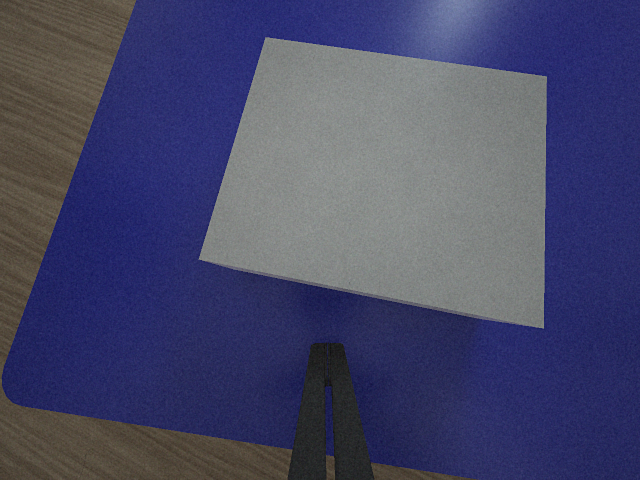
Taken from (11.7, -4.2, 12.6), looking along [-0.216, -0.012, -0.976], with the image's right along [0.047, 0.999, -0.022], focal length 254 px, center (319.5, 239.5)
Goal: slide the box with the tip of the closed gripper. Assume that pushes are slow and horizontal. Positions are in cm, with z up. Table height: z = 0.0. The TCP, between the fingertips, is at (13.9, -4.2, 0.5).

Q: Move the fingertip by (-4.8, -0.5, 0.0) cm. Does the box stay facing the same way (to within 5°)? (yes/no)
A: no

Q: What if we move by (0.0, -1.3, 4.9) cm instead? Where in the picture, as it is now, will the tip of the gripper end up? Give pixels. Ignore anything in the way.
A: (279, 384)

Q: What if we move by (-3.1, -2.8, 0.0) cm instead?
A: (265, 279)

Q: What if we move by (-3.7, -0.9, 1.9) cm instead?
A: (300, 259)

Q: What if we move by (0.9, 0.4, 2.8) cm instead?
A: (341, 389)

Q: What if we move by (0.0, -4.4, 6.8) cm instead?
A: (95, 425)

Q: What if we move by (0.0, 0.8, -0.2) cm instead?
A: (343, 344)
